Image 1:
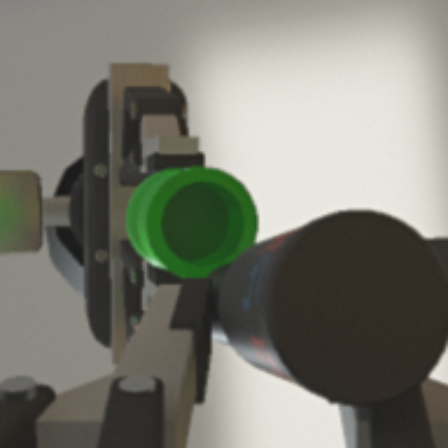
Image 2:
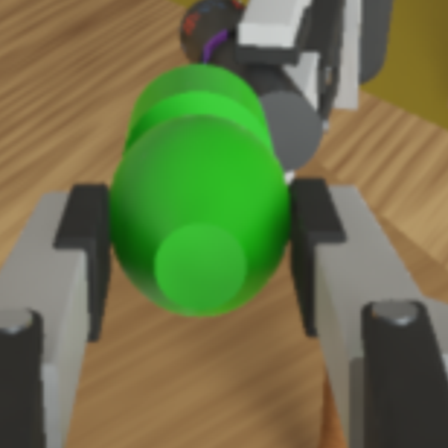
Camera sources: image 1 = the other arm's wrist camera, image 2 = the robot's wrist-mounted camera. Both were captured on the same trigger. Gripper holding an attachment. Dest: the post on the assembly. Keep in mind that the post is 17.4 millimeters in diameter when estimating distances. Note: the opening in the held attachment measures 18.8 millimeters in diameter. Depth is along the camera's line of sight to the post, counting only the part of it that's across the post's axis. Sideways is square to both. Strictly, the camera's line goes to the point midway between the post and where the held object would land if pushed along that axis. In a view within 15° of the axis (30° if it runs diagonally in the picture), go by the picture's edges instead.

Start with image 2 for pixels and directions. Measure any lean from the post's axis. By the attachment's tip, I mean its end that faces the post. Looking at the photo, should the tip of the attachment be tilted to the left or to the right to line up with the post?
To the left.

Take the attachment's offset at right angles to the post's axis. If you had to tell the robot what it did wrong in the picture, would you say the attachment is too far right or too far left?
I'd say it's too far left.

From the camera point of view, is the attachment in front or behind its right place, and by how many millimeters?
In front, 12.4 mm

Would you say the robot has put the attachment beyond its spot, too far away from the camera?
No

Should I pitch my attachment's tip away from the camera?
No.
